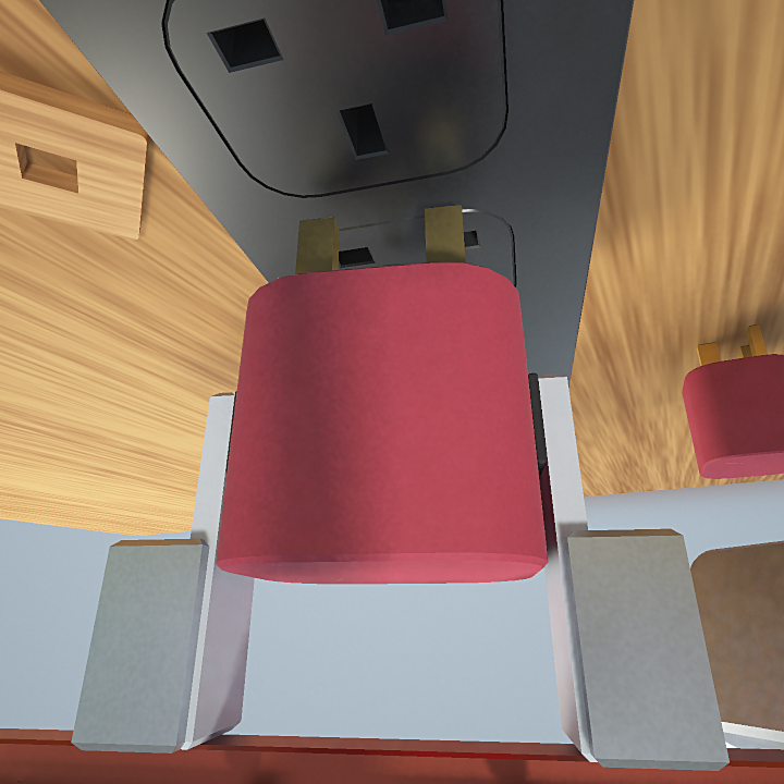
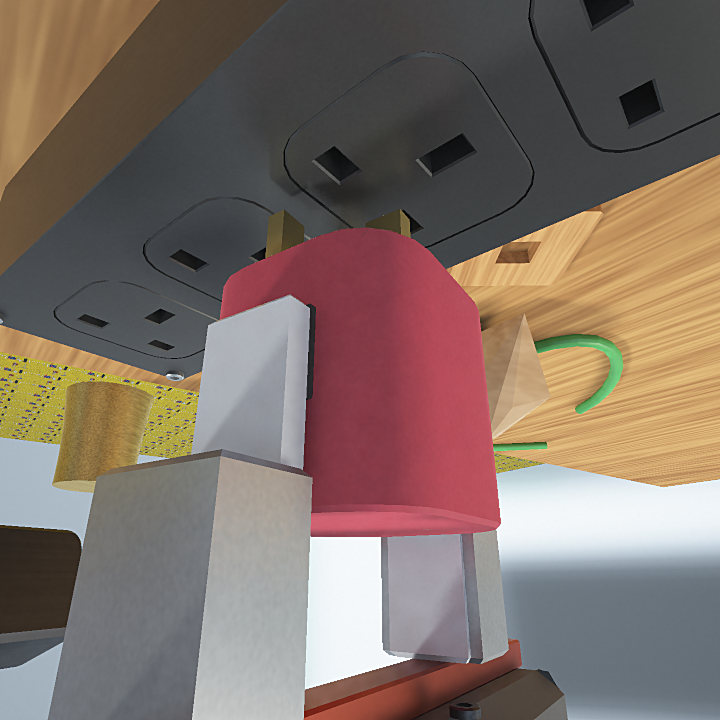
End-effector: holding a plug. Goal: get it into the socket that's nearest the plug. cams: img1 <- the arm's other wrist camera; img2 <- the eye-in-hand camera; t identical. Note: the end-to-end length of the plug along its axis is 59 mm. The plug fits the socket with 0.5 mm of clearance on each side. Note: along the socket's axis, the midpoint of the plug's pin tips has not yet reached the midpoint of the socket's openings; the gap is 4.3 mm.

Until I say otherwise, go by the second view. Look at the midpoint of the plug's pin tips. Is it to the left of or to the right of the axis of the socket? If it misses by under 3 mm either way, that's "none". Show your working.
Leading end at (356, 232), socket at (412, 175)
Gap along the axis ≈ 4.3 mm
Pushed straight in, it lands at (355, 215)
Its miss has a component of 57.7 px to the left
Scale that way ≈ 4.94 px/mm
Offset = 57.7 / 4.94 = 11.7 mm
So: Left
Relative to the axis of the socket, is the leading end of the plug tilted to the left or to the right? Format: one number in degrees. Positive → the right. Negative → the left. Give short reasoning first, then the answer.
Leading end at (356, 232)
50 mm back along its center line: (355, 472)
If it were straight, that would be at (361, 472)
The difference has a component of 5.9 px to the left
At about 5.87 px/mm, that's 5.9 / 5.87 = 1.0 mm
Its back end leans asin(1.0 / 50) = 1° that way, so its leading end points to the right
So: 1
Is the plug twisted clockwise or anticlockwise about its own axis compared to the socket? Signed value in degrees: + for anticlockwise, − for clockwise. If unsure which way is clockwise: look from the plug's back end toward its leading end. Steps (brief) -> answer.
Across its leading end, its midline runs from (312, 249) to (404, 212)
Matched to the socket, that would run from (316, 252) to (401, 209)
So it's rolled about 6° clockwise
So: -6
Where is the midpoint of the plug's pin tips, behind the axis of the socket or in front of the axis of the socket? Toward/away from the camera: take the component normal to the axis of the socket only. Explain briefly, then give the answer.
The second view: leading end at (356, 232), socket at (412, 175)
The first view: leading end at (388, 251), socket at (414, 275)
Let g be the gap along the axis, d the offset away from the second view's camera, and s the offset to the right in the second view
s ≈ -11.7 mm
In the second view it looks 9.7 mm out along the axis: 0.72 g + 0.69 d + 0.05 s = 9.7
In the first view it looks -4.6 mm out along the axis: 0.83 g - 0.22 d + 0.51 s = -4.6
Solving: g = 4.4 mm, d = 10.3 mm
So: Behind
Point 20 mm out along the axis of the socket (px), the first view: (416, 358)
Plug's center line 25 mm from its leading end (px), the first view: (388, 369)
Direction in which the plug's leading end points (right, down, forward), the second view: [0.00, -0.92, 0.39]
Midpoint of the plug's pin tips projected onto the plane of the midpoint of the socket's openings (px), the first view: (388, 233)
